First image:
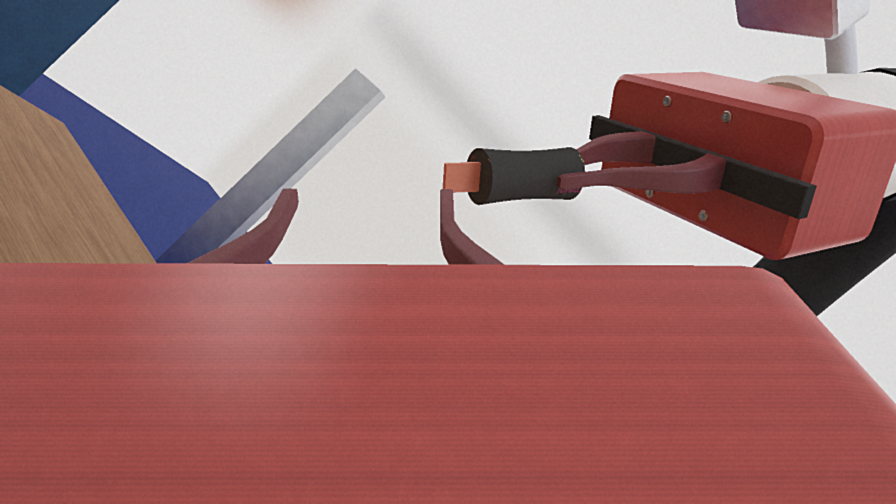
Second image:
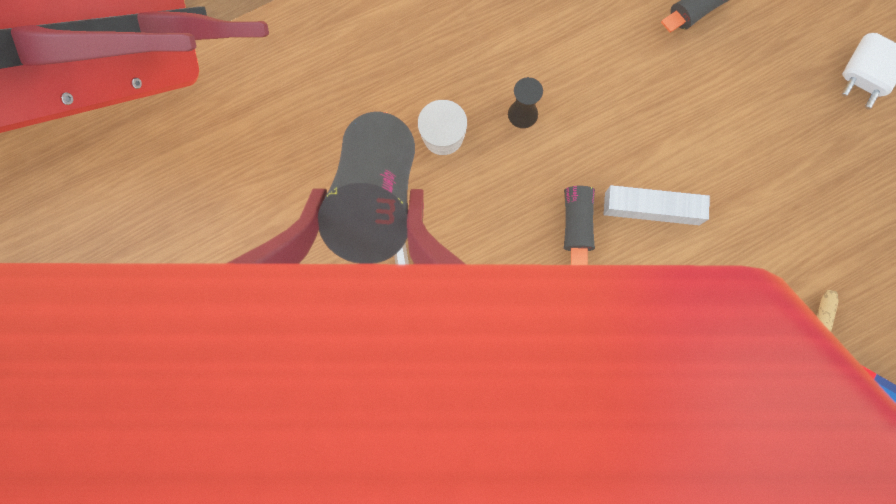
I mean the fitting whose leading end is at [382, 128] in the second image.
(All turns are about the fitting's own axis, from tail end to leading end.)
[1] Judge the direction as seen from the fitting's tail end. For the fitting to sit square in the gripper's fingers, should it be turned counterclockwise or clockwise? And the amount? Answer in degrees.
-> counterclockwise, 6°
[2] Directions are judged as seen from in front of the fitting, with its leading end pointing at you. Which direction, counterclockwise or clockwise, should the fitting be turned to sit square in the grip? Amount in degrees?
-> clockwise, 6°
